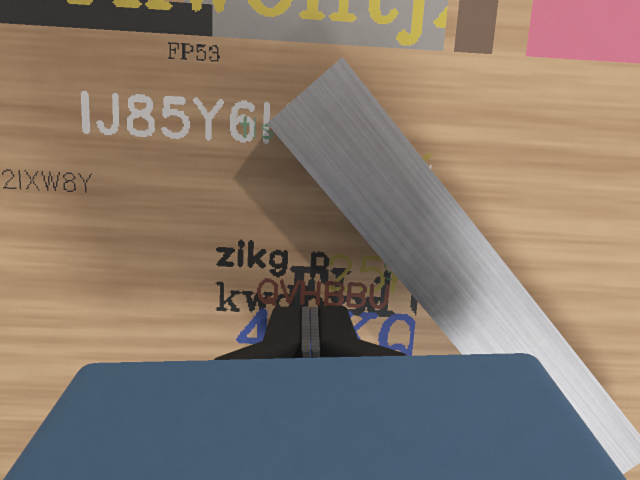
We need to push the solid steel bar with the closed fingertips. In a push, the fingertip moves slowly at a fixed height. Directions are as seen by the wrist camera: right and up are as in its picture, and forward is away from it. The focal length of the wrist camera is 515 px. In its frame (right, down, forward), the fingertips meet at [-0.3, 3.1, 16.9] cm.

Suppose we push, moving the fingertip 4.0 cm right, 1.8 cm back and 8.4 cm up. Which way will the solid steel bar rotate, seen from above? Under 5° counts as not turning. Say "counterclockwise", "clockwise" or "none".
clockwise
